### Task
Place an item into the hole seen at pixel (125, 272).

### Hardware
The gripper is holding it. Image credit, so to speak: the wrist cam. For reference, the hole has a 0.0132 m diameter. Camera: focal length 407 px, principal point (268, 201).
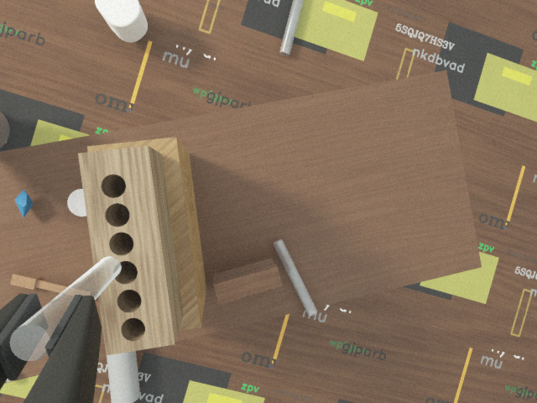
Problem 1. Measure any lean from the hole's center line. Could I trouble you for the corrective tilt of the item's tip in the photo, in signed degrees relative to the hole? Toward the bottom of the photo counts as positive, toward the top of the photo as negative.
+3.8°
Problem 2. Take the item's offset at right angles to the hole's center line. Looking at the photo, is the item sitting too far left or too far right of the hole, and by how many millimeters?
Too far right, 1 mm
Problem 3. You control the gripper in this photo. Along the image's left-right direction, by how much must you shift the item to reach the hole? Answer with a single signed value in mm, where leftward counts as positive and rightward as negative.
+1 mm
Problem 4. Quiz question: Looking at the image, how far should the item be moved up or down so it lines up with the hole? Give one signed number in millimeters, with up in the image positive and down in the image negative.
-10 mm
